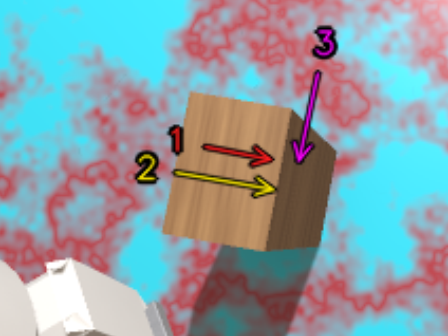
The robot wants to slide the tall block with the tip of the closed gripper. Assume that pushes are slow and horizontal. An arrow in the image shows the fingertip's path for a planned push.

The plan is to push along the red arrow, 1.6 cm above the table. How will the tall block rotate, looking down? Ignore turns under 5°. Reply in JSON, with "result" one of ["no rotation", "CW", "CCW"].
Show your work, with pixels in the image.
The push goes from (205, 146) to (270, 159).
In the image, it goes mostly right.
The center of mass is at (267, 184). Projected to the push's height, it's at (288, 190).
The push's line passes above the center of mass.
Pushing right, above the center of mass, turns it clockwise.
Answer: {"result": "CW"}
